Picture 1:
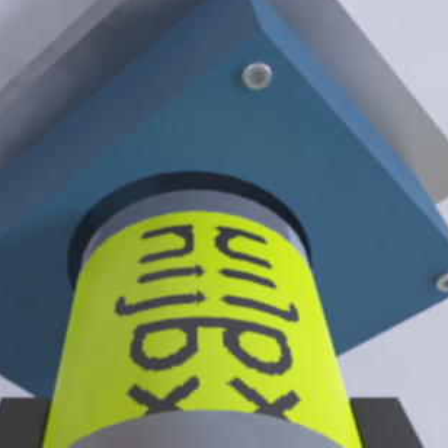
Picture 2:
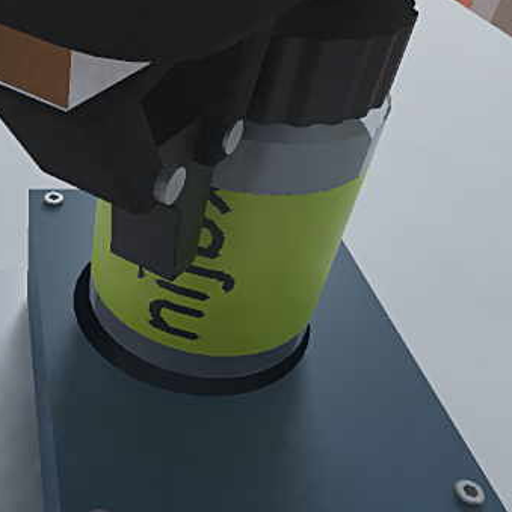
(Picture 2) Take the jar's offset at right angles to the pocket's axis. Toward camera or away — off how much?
0.7 mm away from the camera.

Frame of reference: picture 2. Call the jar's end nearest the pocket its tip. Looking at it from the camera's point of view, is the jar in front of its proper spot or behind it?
behind

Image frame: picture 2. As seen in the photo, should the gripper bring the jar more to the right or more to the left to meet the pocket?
It should bring it more to the left.

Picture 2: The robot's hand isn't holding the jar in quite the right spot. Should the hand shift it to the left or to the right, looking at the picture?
It should shift it to the left.
